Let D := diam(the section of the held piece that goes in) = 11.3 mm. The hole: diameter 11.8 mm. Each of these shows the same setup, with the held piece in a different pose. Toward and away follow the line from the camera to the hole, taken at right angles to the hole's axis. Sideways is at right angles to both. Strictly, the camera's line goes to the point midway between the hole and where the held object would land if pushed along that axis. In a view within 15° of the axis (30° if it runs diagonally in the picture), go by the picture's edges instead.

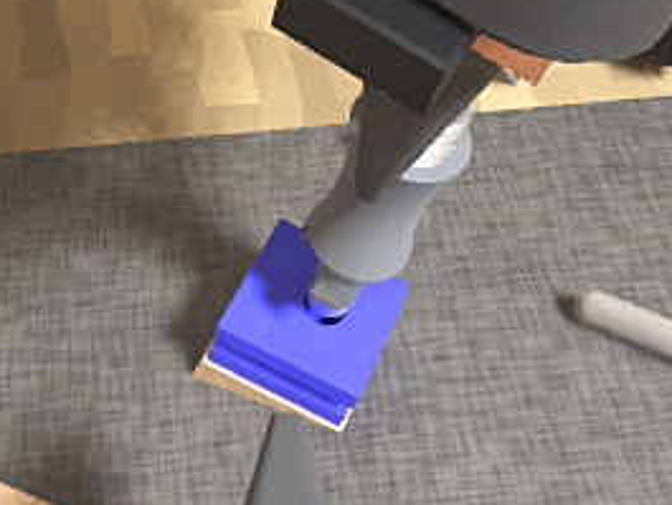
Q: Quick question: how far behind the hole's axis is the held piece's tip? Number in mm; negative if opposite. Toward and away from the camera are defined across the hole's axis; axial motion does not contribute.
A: 0
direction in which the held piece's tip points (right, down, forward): [-0.21, 0.39, 0.90]

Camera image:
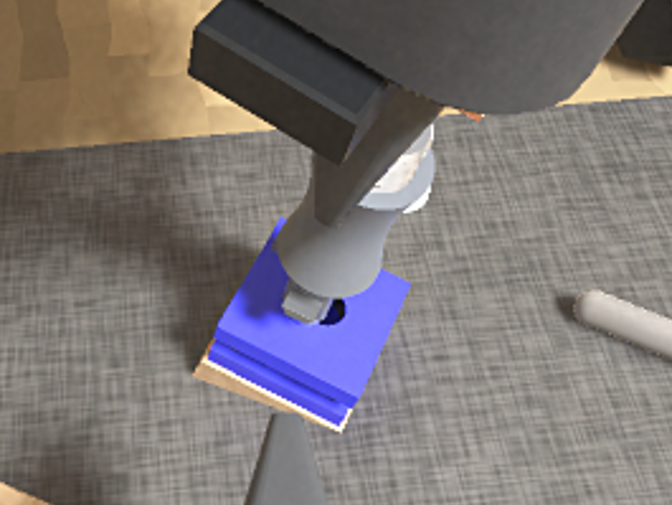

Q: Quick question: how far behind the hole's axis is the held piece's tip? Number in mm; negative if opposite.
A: -4
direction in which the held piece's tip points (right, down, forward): [-0.19, 0.35, 0.92]

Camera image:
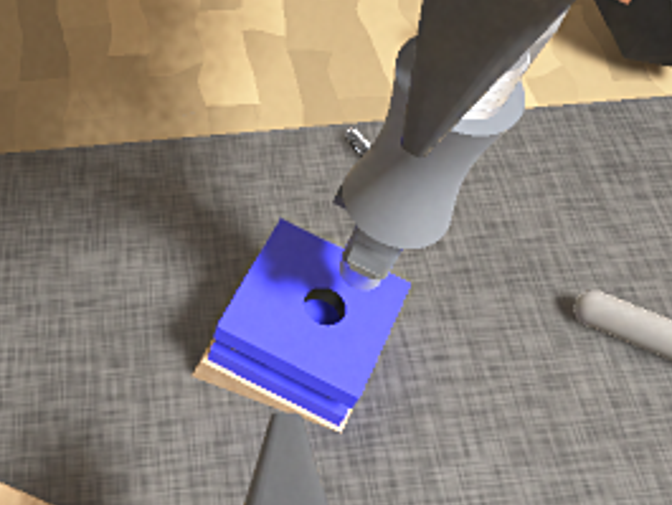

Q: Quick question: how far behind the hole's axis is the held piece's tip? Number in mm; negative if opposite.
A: +2
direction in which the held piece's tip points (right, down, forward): [-0.21, 0.39, 0.90]

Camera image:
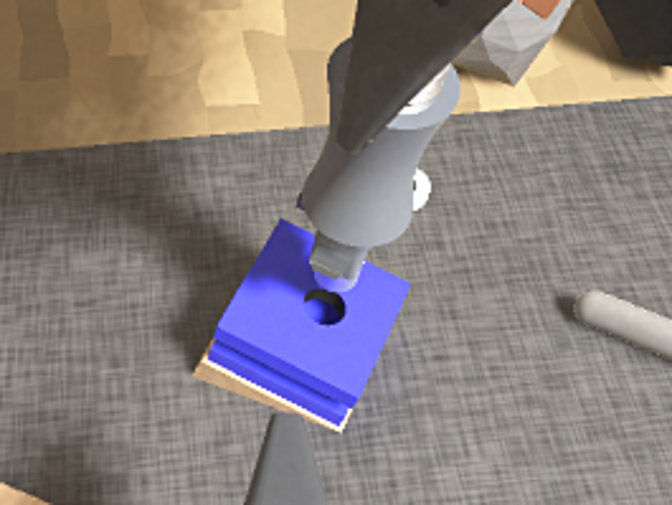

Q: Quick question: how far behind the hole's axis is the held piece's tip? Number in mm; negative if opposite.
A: +1
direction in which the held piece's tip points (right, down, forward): [-0.11, 0.42, 0.90]

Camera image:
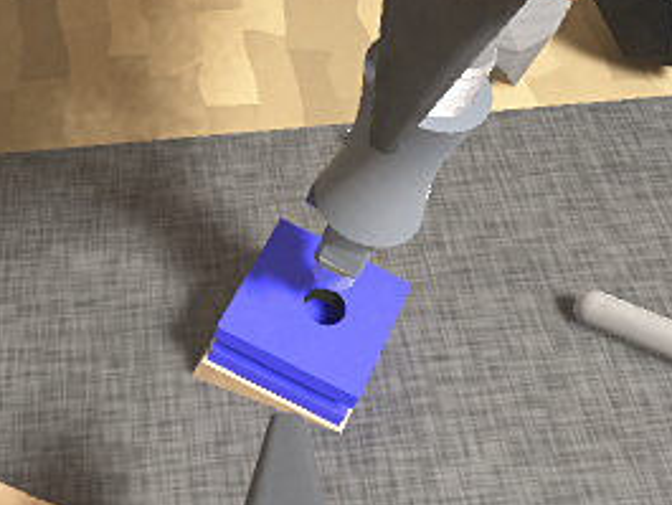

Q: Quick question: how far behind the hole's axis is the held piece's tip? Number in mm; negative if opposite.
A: 0
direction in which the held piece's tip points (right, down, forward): [-0.23, 0.41, 0.89]
